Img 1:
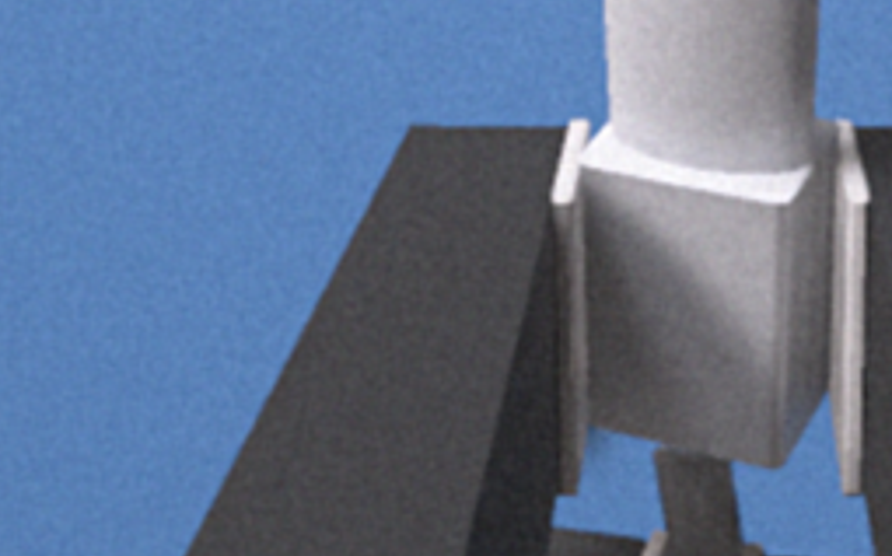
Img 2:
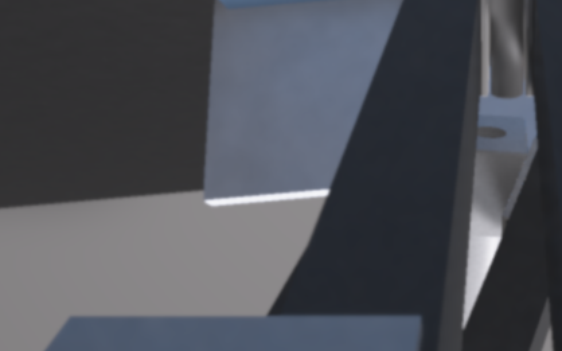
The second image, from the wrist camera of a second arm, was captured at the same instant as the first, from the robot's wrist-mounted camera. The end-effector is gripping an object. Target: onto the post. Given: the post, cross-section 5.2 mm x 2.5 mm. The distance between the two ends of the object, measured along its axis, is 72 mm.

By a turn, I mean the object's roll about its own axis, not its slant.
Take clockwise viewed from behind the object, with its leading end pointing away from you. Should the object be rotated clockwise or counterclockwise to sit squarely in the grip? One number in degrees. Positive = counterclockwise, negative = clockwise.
21
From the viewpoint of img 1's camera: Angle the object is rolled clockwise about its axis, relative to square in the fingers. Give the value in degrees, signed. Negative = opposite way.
21
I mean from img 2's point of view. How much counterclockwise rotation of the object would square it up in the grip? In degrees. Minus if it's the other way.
-21
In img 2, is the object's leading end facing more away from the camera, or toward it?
Toward
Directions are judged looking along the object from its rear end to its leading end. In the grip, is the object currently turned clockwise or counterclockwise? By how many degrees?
Clockwise, 21°
